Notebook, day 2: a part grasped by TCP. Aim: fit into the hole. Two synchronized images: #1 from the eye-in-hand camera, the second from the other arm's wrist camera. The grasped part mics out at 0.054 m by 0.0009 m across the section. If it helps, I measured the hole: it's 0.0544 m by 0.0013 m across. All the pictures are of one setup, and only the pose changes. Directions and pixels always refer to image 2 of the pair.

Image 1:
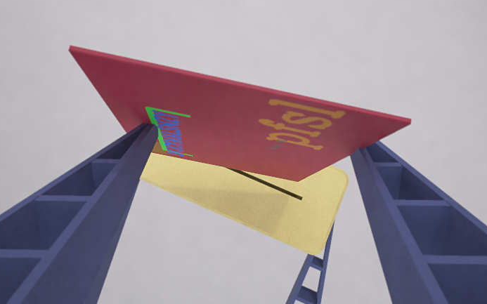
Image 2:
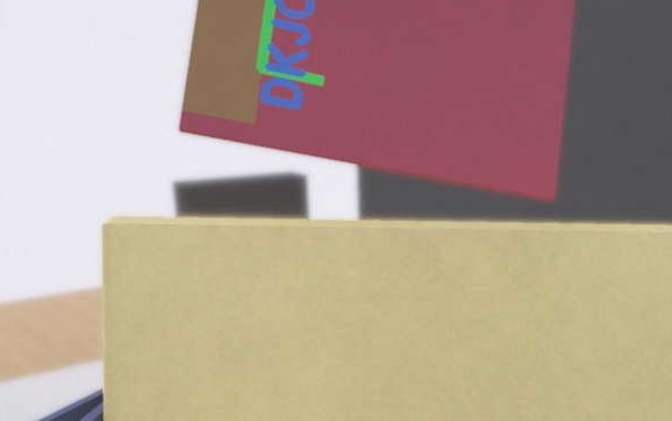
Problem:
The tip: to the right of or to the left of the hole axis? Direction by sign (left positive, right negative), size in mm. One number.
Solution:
3.0
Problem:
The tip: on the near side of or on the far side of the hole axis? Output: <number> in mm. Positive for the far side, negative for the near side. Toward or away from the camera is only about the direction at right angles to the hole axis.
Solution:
-0.3
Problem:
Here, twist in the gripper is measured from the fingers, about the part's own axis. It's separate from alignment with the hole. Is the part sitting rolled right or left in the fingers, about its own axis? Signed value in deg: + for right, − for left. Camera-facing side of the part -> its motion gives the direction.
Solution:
-9
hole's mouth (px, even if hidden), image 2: [396, 231]
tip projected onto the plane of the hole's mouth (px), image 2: [376, 230]
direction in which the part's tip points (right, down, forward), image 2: [-0.11, 0.99, -0.09]
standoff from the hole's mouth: 8.8 mm

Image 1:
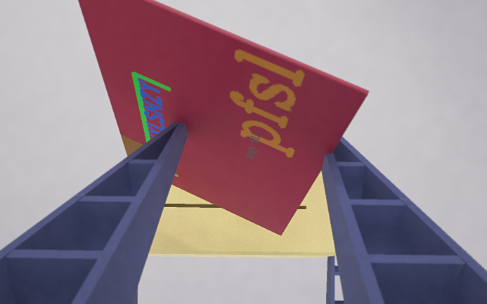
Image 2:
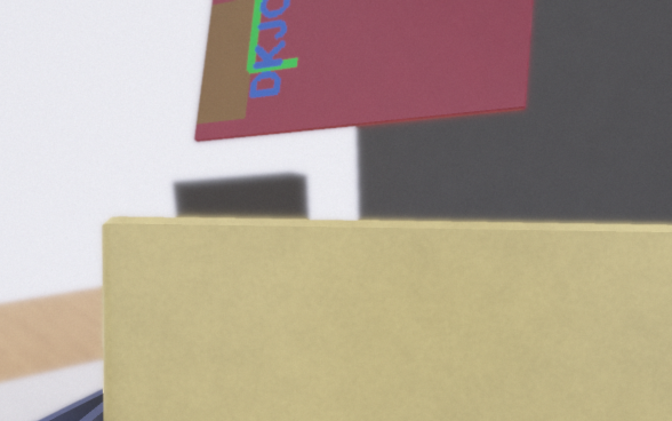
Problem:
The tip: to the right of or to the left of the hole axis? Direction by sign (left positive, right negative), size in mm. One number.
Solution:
7.8
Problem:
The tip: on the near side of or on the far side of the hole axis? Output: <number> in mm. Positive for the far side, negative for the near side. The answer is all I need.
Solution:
1.1
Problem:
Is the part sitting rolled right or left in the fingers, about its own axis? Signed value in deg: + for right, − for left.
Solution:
-22
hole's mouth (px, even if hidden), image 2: [396, 231]
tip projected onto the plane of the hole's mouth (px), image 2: [342, 230]
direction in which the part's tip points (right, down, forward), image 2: [-0.08, 0.99, -0.12]
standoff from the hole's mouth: 14.6 mm

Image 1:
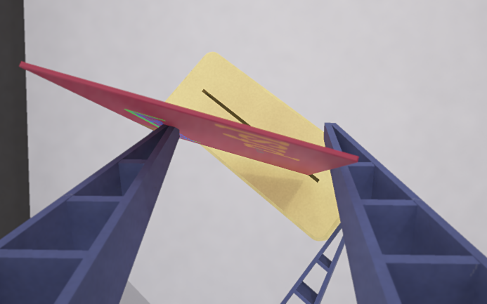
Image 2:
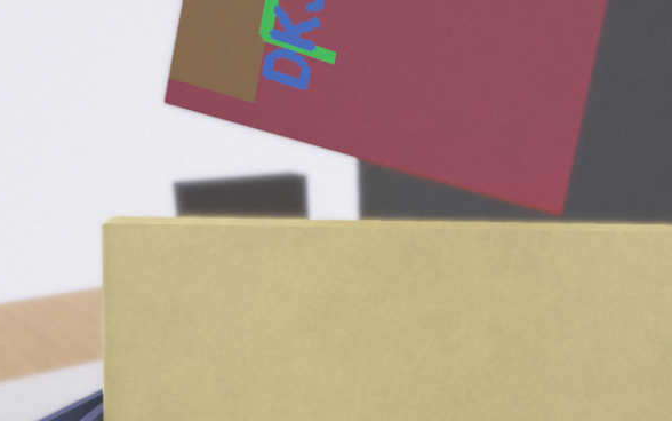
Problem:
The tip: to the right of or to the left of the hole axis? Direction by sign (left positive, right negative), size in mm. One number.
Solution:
1.8
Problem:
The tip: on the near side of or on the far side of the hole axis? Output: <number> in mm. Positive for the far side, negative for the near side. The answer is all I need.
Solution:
-10.9
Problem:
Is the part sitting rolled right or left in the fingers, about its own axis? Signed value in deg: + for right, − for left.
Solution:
-15
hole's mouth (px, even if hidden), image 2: [396, 231]
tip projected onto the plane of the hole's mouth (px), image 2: [383, 223]
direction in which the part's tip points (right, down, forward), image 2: [-0.20, 0.98, 0.05]
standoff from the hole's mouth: 7.3 mm

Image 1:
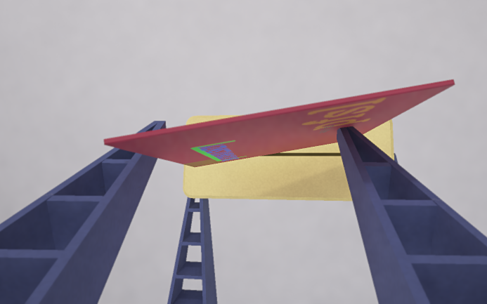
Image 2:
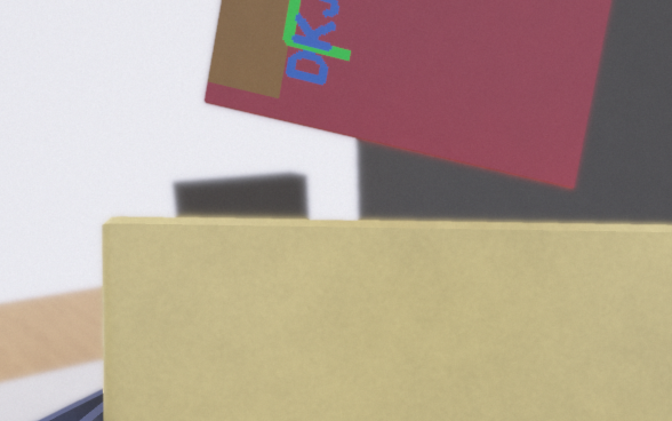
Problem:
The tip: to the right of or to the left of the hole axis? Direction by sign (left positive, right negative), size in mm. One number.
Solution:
0.0
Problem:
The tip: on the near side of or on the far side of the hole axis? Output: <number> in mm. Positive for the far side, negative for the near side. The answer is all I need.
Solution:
0.0
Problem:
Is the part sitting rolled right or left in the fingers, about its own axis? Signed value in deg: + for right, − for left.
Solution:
10
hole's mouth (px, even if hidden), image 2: [396, 231]
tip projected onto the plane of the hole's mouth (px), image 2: [396, 231]
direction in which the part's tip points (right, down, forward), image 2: [-0.19, 0.98, 0.05]
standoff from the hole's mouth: 11.7 mm
